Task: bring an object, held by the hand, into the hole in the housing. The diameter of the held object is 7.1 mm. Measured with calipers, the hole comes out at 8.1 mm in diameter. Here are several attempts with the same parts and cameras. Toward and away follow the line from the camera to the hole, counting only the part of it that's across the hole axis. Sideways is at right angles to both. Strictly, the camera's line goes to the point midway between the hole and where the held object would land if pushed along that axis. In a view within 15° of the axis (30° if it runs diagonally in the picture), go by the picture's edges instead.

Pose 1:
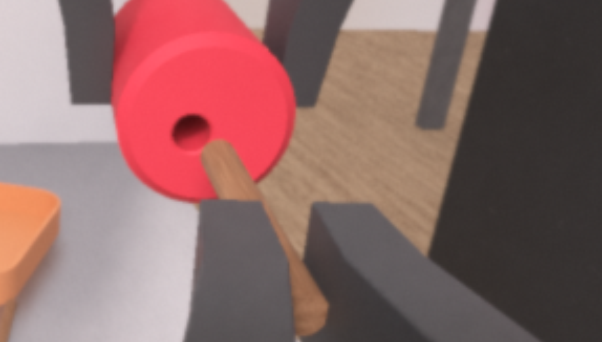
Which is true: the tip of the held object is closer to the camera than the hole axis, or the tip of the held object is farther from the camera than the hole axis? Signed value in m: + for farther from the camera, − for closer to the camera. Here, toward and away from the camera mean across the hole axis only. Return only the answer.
0.003
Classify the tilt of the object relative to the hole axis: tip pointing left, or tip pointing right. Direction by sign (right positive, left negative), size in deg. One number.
-1
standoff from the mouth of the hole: 0.008 m

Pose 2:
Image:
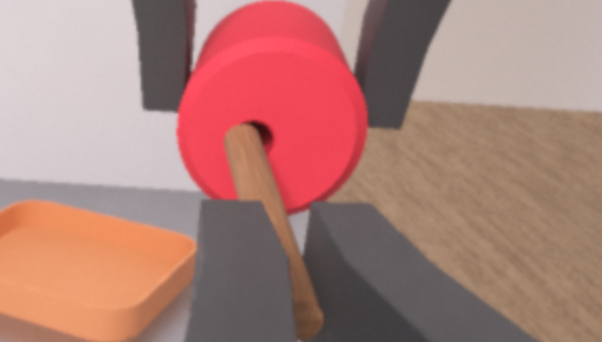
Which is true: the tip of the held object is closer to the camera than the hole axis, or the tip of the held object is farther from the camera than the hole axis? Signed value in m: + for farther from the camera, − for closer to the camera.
-0.001
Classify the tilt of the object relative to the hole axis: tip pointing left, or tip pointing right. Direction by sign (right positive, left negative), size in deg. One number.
-9
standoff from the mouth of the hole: 0.002 m

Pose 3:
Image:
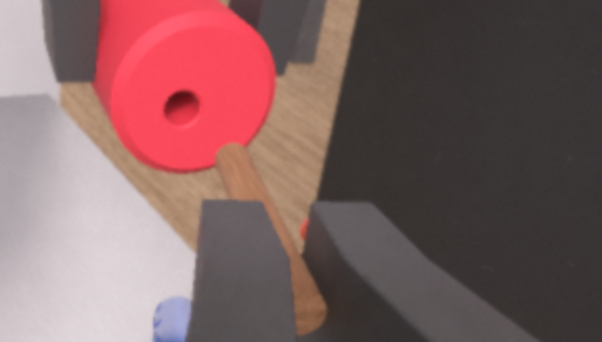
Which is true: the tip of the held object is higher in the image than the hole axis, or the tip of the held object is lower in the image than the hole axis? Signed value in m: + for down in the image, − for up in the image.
0.003
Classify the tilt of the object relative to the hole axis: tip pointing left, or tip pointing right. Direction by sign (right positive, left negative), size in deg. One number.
10
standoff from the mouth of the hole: 0.020 m

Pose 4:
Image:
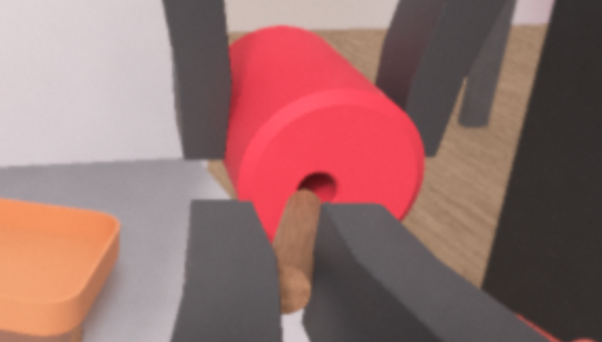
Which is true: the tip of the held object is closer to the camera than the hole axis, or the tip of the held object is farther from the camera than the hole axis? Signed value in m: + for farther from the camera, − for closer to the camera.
0.001
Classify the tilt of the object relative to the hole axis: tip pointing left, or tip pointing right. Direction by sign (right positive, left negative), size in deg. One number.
7
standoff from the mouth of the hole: 0.001 m

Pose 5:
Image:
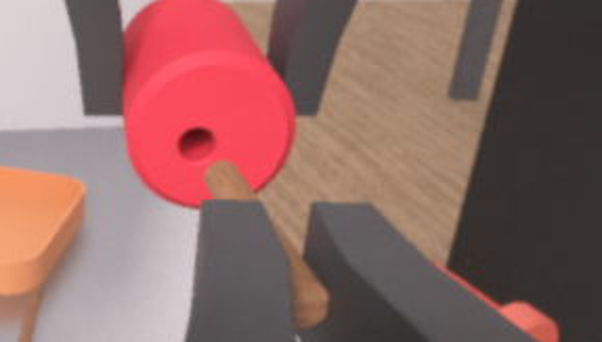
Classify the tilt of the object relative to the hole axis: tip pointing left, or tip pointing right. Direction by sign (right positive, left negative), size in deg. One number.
-4
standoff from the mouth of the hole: 0.017 m

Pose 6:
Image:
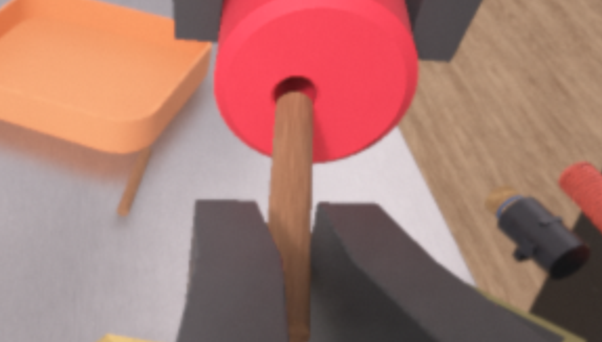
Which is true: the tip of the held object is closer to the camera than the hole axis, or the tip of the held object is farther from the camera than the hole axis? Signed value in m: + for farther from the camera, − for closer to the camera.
0.002
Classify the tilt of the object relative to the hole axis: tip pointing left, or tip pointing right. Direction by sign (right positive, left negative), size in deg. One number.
2
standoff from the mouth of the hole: 0.000 m

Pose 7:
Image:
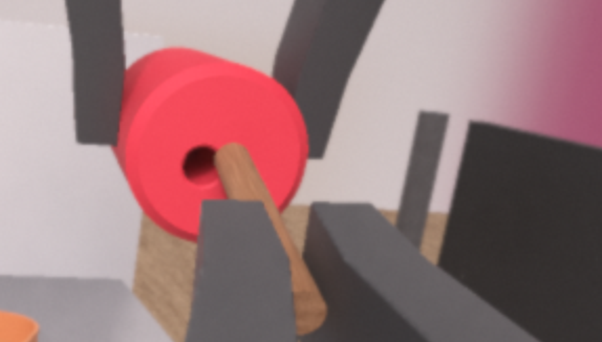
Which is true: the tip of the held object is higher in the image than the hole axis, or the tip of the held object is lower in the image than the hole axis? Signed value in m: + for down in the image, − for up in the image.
-0.002
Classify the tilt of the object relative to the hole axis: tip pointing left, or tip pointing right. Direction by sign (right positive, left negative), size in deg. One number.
2
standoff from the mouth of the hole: 0.001 m

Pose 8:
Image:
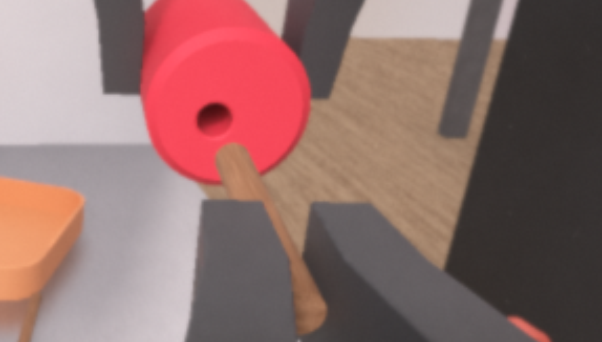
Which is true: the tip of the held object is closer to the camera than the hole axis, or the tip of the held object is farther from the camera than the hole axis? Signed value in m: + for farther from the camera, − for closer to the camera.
0.000
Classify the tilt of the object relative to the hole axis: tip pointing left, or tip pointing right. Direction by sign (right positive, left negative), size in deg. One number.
0
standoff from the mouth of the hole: 0.025 m
